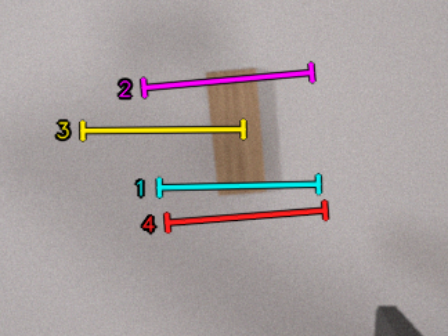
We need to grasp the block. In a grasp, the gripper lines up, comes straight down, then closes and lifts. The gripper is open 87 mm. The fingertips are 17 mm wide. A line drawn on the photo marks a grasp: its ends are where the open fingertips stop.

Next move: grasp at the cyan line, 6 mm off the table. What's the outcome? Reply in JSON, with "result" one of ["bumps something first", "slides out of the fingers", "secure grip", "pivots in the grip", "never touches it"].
{"result": "secure grip"}
